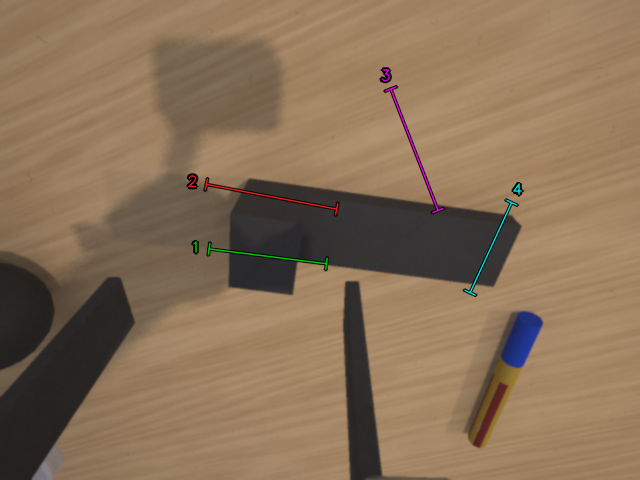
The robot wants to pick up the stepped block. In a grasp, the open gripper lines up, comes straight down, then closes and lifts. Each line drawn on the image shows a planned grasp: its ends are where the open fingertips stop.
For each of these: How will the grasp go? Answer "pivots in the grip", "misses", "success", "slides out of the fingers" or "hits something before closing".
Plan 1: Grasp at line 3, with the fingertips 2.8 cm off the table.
misses
